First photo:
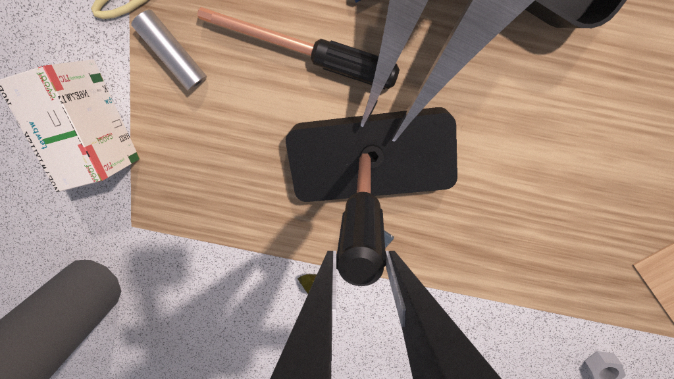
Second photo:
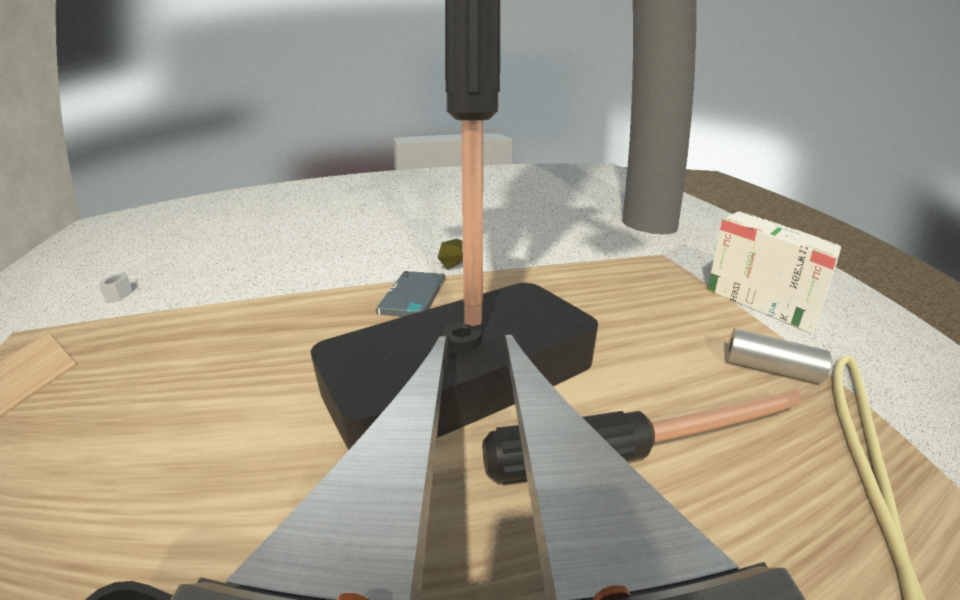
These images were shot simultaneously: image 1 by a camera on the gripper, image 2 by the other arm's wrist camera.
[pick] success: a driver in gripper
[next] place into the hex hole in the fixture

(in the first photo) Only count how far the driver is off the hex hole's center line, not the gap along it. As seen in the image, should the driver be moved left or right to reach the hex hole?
Right
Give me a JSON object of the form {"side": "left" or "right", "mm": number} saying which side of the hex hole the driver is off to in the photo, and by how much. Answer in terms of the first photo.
{"side": "left", "mm": 5.1}
